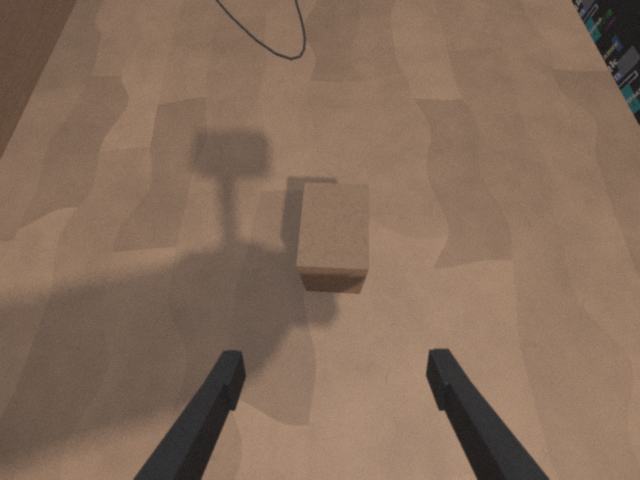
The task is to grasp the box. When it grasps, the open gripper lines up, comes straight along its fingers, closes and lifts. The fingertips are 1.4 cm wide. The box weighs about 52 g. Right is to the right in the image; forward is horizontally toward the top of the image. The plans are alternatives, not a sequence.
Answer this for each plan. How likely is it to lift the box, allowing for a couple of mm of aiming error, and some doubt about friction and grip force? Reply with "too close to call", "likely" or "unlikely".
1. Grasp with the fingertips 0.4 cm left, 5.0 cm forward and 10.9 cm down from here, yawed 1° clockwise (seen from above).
unlikely
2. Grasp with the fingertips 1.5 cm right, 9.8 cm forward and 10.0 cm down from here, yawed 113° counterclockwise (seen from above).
unlikely
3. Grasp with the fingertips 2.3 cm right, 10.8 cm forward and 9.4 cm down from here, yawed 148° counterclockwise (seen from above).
unlikely
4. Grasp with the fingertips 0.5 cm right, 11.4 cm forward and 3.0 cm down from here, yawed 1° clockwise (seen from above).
unlikely
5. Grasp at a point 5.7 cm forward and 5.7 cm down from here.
likely
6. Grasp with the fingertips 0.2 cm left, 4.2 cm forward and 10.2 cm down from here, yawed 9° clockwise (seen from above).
unlikely
